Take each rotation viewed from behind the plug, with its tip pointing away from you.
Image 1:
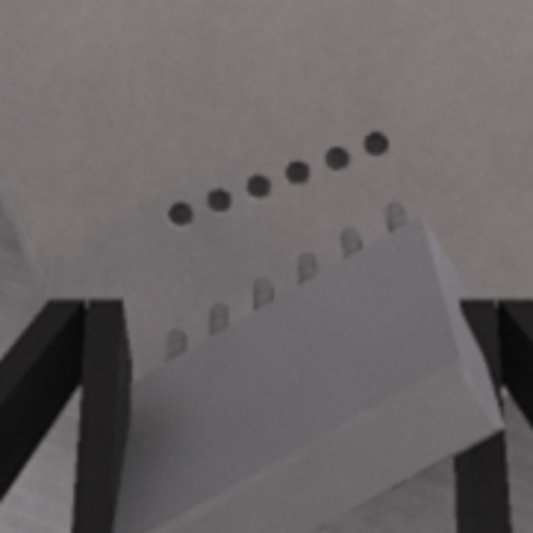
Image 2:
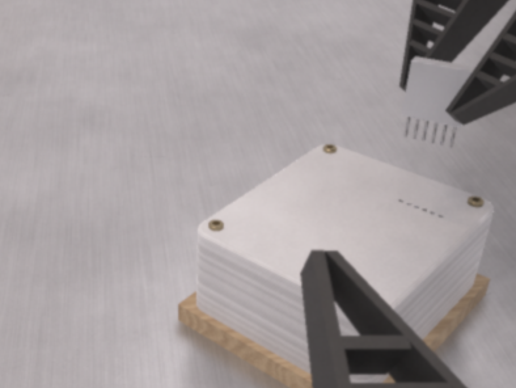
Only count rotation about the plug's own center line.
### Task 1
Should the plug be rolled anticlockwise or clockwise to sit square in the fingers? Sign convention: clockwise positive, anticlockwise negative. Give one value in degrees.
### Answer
31
